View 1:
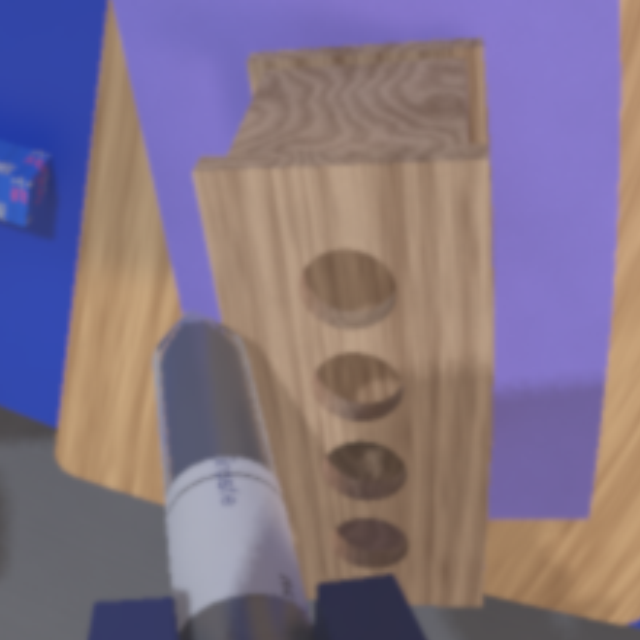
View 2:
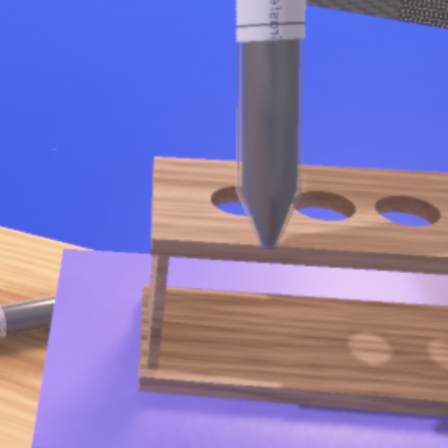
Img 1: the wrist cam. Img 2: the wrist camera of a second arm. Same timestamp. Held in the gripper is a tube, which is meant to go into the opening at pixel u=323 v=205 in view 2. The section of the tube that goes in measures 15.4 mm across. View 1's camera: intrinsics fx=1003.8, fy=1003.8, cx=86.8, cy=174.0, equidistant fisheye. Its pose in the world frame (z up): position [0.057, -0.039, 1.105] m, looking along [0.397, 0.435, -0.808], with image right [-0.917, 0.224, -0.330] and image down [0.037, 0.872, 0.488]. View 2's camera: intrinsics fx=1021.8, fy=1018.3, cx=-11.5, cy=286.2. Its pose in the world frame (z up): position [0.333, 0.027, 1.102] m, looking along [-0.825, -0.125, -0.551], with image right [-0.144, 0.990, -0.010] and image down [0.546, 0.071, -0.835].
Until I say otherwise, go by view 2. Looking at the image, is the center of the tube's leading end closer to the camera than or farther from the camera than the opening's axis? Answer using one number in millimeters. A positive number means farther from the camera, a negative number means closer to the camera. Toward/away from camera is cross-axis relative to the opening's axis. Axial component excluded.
-30.3
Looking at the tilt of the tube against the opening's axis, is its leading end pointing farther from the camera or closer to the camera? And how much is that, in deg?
closer, 19.2°
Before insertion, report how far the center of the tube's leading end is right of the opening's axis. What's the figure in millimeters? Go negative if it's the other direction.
-11.5
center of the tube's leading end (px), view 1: (192, 319)
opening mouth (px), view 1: (357, 388)
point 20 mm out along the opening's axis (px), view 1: (341, 467)
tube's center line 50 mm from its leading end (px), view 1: (223, 502)
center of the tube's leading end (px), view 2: (268, 247)
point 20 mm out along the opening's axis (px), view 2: (336, 137)
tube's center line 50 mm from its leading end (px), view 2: (270, 40)
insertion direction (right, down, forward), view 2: [0.01, 0.83, 0.55]
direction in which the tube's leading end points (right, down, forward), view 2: [0.05, 0.98, 0.21]
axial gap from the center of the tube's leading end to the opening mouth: 2.1 mm
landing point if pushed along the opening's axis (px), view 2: (267, 254)
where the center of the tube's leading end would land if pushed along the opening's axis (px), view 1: (195, 312)
